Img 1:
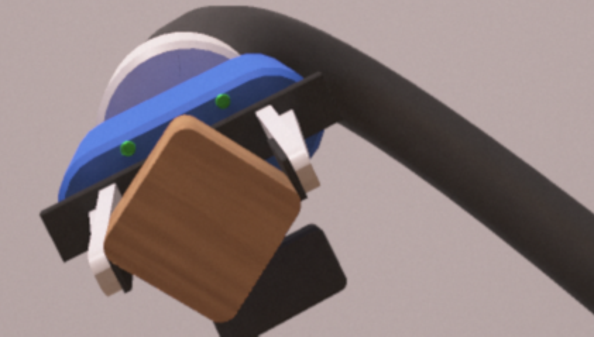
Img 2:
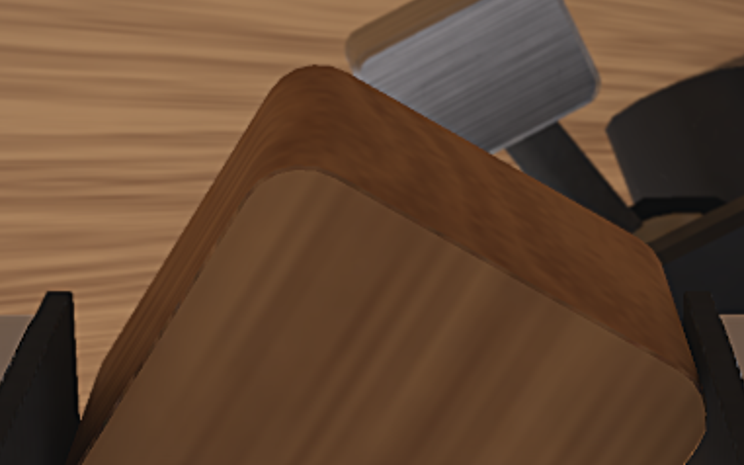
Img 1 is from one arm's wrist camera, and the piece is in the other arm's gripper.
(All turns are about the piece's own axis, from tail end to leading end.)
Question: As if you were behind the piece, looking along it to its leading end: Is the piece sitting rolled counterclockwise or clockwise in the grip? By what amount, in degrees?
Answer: 31° clockwise
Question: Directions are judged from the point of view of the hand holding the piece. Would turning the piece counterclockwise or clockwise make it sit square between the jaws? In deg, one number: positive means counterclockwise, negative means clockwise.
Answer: 31
